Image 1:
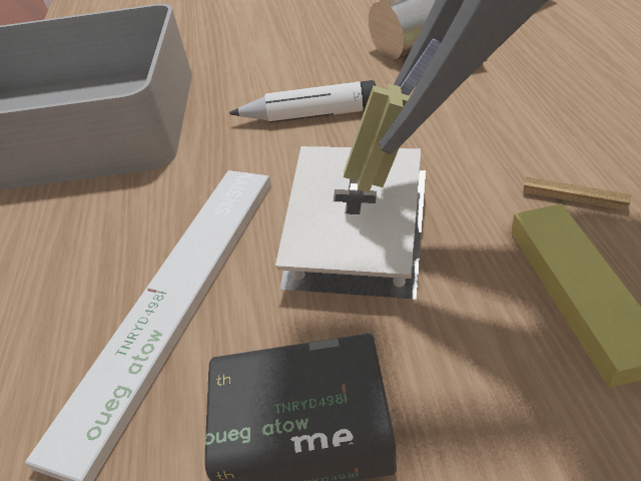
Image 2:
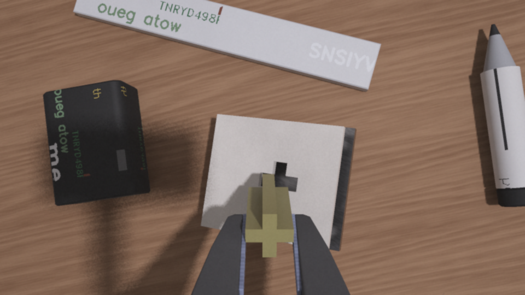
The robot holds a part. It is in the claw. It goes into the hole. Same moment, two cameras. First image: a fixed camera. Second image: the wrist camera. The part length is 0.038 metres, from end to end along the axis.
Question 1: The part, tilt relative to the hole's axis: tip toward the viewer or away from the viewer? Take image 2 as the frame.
Away
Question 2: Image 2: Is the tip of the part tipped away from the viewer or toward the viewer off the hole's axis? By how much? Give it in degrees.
Away, 21 deg
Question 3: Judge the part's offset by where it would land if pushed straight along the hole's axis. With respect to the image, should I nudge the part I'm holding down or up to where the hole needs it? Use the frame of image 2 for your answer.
up
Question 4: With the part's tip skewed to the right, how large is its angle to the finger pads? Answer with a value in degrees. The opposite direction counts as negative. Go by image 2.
0
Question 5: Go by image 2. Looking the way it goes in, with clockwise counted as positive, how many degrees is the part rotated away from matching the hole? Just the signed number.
-4
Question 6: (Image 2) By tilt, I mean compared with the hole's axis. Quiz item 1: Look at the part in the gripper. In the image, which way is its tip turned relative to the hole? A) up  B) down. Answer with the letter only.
A
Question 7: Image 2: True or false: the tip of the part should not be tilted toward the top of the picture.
True
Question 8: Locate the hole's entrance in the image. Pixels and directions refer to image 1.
x=354, y=196
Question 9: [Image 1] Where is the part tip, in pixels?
x=363, y=179
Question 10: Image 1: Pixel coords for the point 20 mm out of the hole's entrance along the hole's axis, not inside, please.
x=349, y=167
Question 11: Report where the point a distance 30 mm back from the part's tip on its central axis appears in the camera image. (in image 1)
x=387, y=114
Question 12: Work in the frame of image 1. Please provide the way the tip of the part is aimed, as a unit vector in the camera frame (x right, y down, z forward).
[-0.26, 0.74, 0.62]
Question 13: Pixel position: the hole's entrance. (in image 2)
x=277, y=182
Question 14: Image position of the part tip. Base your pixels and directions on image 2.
x=268, y=192
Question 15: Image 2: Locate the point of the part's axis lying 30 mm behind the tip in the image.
x=269, y=224
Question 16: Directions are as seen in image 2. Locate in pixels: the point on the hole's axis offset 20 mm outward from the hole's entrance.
x=262, y=180
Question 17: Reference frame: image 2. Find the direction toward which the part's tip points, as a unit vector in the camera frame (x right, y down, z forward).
[0.00, -0.30, 0.95]
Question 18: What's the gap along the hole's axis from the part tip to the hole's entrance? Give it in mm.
12.0 mm
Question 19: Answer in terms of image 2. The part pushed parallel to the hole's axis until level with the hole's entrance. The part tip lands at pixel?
x=276, y=192
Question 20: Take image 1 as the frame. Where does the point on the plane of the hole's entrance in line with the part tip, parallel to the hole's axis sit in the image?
x=365, y=196
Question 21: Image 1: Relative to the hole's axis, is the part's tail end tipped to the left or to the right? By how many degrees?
Right, 25 deg
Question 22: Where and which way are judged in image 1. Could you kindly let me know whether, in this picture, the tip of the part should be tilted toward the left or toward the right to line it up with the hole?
The tip should be tilted toward the right.
